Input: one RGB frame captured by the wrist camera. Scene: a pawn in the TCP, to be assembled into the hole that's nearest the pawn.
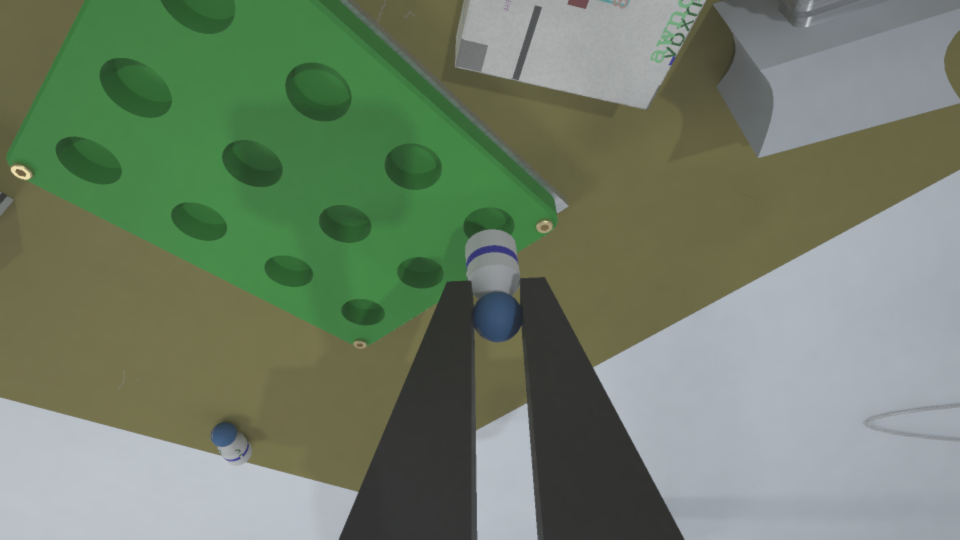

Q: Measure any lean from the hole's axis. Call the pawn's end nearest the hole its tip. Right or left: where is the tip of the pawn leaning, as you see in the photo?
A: left
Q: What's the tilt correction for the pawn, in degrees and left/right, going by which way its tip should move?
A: 2.4° right
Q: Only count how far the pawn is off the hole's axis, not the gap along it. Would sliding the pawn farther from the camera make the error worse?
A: No
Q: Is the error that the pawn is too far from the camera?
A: No
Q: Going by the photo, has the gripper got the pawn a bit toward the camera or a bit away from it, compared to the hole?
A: A bit toward the camera, 10 mm.
